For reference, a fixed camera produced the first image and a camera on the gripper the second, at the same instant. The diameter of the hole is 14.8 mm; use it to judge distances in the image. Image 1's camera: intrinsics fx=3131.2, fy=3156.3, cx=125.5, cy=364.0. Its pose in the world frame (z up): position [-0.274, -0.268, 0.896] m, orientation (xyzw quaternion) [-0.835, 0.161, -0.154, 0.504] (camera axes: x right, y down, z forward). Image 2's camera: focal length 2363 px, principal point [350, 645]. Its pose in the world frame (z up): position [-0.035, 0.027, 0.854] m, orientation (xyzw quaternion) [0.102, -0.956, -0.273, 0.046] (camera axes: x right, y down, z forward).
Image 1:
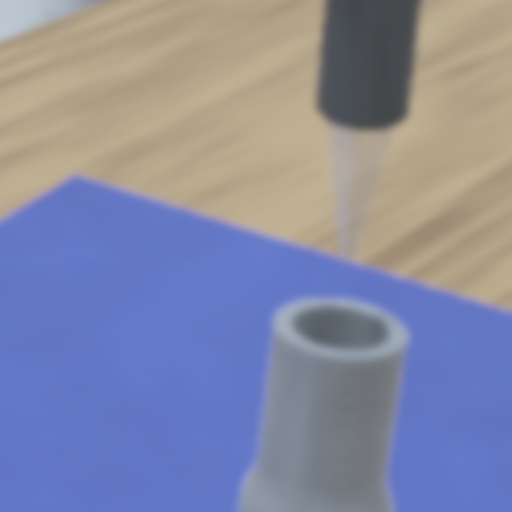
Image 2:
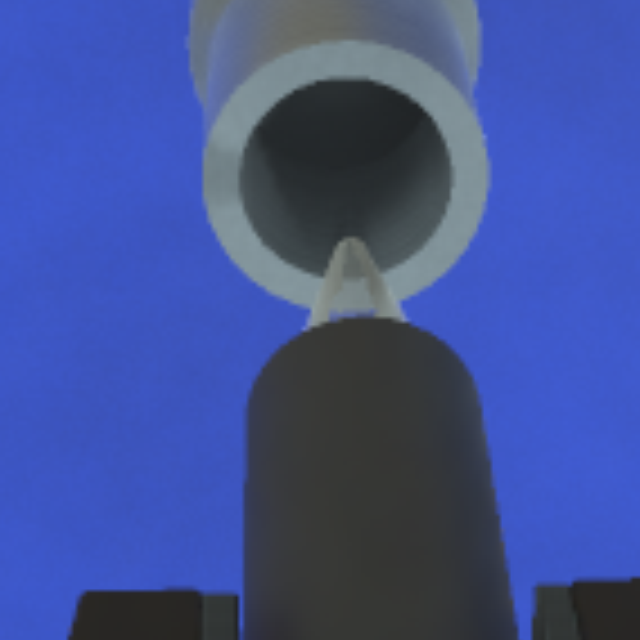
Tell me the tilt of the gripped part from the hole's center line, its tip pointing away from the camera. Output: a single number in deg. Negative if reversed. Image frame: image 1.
-2
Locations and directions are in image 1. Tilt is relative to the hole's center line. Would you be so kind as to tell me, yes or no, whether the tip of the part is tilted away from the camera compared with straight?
No
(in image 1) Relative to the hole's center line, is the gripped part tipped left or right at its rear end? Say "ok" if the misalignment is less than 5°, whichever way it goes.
ok
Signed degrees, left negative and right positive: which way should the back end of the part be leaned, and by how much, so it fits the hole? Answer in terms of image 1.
+2°
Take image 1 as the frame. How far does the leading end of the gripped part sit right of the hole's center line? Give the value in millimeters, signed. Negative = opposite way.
-0.6
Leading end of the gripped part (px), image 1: [346, 259]
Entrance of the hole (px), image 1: [340, 327]
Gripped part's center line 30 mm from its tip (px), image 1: [366, 61]
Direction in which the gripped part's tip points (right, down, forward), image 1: [-0.07, 0.91, 0.41]
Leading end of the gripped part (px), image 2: [350, 251]
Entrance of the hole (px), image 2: [345, 180]
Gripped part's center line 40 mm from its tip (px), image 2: [376, 585]
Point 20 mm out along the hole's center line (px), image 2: [355, 297]
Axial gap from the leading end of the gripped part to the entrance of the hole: 10.7 mm
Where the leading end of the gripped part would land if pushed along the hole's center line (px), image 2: [345, 191]
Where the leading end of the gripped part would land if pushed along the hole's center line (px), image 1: [337, 325]
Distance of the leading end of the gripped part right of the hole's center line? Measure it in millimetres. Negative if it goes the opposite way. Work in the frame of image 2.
-0.1
